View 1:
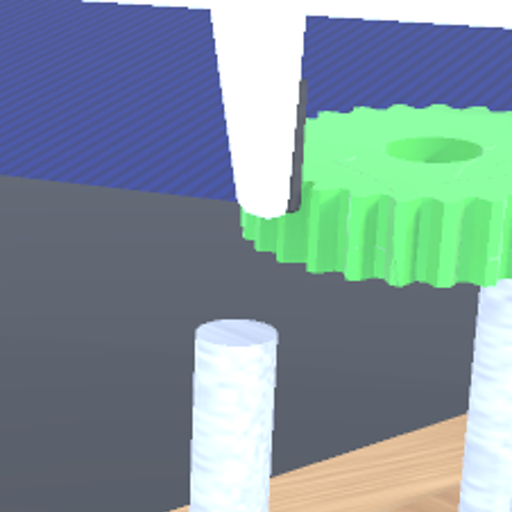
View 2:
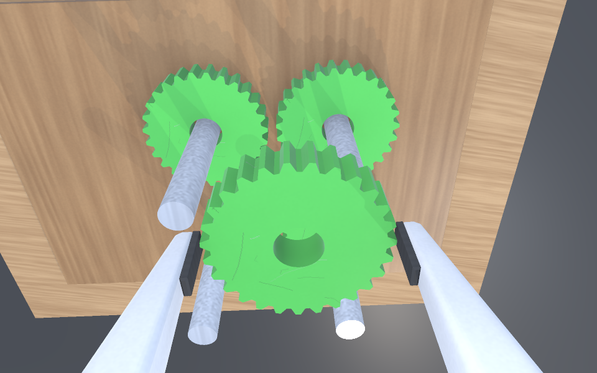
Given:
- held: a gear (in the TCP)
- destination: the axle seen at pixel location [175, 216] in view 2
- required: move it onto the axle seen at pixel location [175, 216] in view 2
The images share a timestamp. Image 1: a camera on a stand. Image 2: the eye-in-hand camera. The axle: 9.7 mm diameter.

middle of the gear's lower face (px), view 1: (426, 229)
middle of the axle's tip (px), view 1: (236, 332)
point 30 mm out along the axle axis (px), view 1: (247, 84)
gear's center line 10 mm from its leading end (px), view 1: (433, 151)
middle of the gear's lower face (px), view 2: (297, 221)
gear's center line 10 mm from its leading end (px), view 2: (298, 247)
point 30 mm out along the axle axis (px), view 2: (144, 303)
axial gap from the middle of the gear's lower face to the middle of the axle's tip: 6.0 mm
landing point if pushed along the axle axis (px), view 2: (297, 207)
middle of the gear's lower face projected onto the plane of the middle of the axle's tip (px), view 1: (422, 274)
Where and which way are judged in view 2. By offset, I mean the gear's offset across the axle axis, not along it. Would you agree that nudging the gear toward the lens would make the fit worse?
Yes
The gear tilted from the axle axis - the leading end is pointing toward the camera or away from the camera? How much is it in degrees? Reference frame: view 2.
0°
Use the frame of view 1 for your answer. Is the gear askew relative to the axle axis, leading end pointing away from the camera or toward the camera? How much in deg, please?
0°
